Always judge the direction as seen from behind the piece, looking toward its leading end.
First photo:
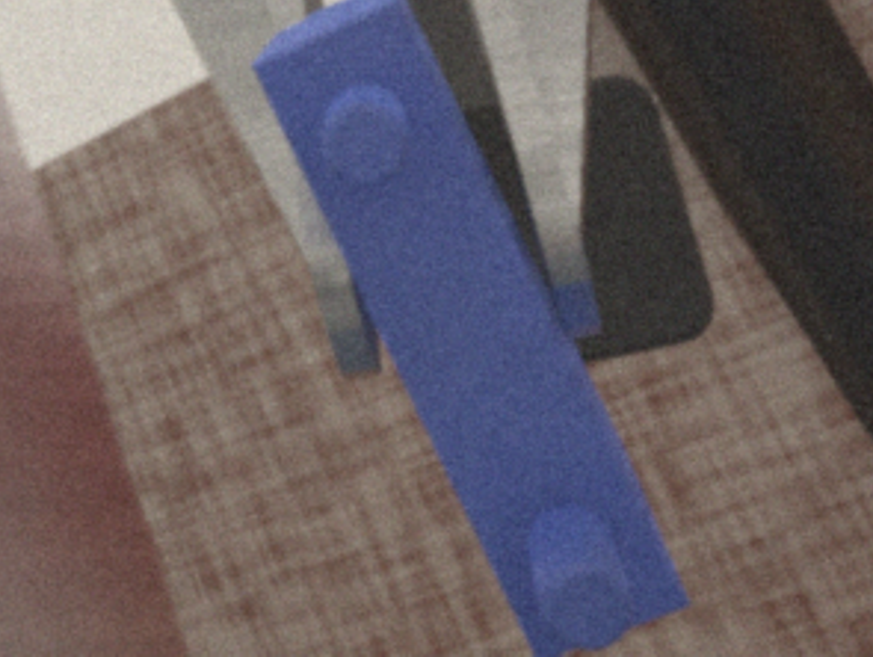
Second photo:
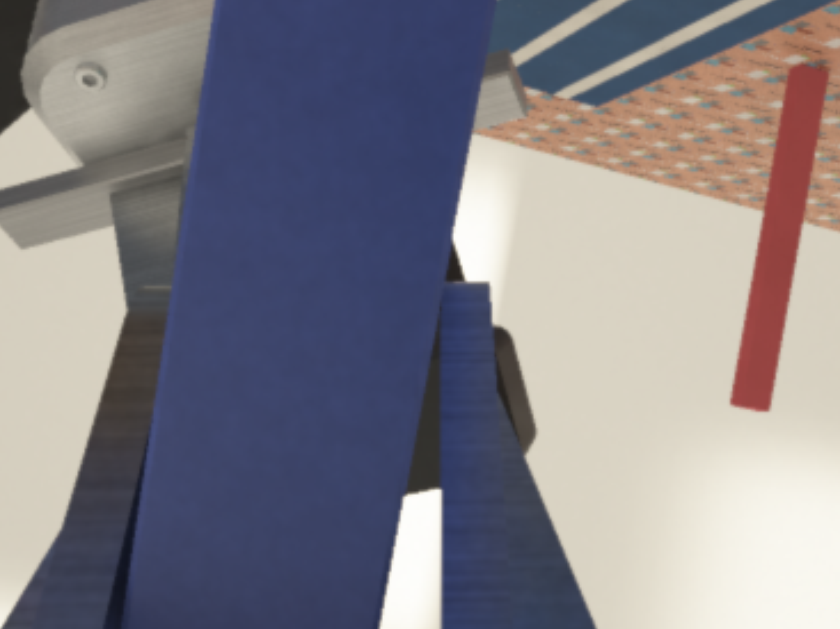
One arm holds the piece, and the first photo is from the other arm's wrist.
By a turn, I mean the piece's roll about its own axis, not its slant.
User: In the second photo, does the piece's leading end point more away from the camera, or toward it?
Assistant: Away
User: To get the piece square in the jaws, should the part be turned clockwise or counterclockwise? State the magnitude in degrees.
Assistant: 11° counterclockwise
